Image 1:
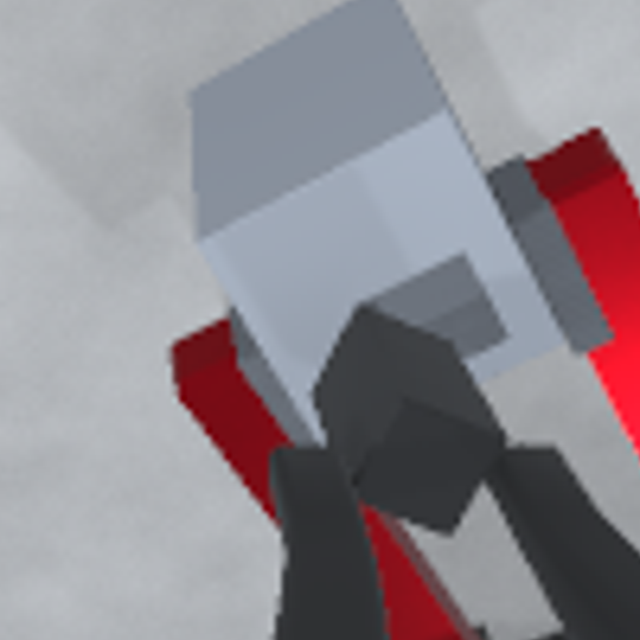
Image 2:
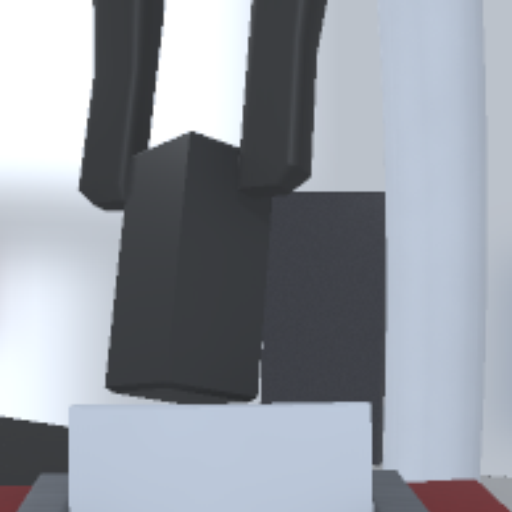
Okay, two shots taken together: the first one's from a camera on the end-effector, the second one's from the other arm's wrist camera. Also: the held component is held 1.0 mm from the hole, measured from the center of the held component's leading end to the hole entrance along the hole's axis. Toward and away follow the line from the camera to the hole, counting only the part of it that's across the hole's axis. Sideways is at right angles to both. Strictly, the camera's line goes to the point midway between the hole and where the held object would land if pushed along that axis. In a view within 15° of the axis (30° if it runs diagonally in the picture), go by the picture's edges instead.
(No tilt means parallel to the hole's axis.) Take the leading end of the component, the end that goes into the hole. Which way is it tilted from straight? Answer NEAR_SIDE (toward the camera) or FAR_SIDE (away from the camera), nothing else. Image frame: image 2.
NEAR_SIDE
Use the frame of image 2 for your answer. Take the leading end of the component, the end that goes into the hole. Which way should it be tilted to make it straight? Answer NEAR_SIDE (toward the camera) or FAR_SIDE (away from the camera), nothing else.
FAR_SIDE
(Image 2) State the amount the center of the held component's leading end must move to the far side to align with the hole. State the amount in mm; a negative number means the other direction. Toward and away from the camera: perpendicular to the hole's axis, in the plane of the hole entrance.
1.8
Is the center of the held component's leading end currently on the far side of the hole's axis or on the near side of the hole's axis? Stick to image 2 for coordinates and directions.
near side
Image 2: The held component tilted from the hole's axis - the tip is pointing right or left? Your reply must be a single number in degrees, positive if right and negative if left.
-5
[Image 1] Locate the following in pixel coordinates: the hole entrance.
(436, 320)
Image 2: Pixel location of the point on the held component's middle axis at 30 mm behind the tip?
(201, 158)
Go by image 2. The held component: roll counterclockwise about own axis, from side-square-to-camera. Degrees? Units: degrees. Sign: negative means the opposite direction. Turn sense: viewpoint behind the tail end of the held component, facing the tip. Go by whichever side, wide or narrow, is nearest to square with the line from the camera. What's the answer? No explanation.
35
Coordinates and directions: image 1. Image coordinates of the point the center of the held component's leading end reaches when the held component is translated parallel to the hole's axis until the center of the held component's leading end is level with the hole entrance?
(378, 362)
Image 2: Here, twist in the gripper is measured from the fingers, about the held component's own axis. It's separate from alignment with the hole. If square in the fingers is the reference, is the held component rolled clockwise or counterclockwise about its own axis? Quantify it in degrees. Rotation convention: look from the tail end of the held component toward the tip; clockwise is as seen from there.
clockwise, 23°
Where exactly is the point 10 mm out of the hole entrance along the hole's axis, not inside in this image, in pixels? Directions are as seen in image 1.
(449, 359)
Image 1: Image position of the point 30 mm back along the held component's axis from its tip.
(425, 468)
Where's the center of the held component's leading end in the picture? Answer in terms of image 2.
(179, 397)
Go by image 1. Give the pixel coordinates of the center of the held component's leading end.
(379, 365)
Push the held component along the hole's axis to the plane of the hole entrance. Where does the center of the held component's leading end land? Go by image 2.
(179, 406)
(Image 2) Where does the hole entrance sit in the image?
(252, 405)
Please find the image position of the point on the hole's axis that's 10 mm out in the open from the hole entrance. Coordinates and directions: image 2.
(251, 322)
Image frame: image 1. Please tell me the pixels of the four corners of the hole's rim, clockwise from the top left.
(361, 302), (464, 250), (510, 338), (409, 386)
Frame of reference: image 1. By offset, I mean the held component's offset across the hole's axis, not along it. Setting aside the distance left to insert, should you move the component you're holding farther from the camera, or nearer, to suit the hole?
Nearer
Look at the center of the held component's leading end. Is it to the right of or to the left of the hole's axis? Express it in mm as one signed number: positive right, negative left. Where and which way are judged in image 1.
-8.1
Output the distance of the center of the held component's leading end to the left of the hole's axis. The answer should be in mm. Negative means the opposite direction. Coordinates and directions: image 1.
8.1
